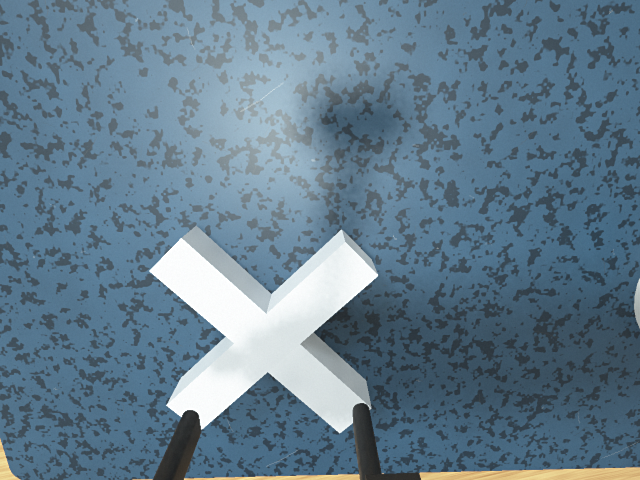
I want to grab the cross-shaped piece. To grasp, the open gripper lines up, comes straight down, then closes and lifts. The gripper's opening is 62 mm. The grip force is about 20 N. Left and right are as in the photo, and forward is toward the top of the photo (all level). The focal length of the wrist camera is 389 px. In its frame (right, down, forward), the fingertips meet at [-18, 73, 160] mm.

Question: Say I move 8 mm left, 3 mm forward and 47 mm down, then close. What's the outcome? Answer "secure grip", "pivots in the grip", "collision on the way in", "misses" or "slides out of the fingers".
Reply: misses

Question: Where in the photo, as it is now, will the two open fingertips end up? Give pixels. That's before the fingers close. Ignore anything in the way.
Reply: [211, 350] and [329, 346]
